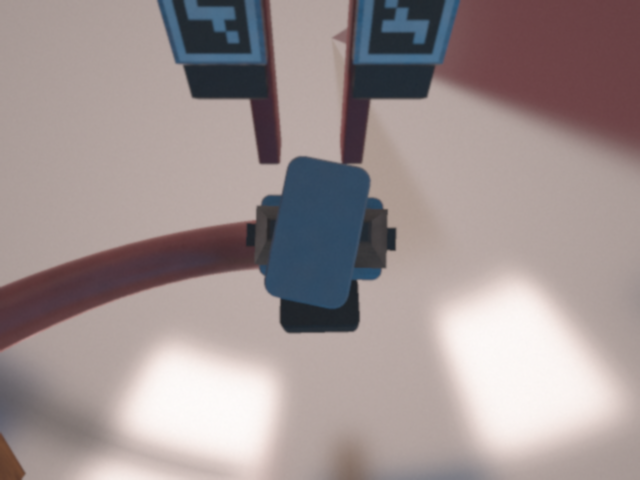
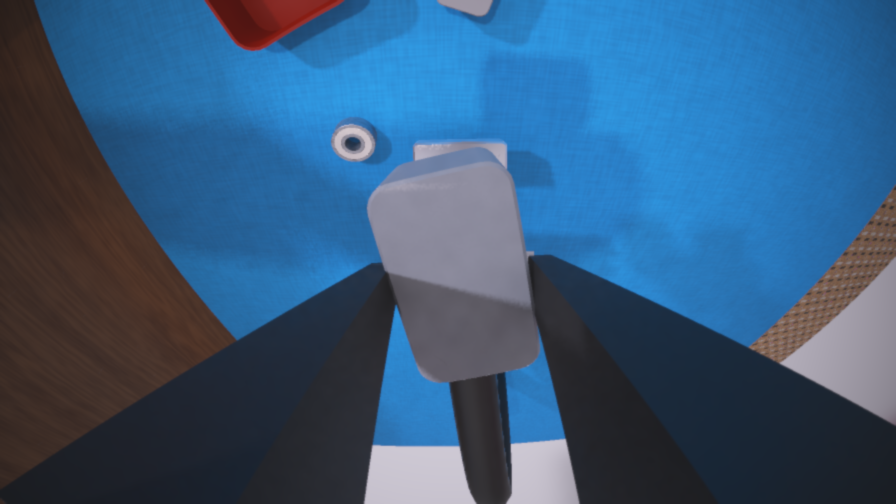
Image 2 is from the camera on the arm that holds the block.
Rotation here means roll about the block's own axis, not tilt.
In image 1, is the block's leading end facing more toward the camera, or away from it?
toward
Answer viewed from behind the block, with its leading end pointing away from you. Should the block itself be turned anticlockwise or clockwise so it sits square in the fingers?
clockwise
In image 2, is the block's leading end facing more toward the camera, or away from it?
away
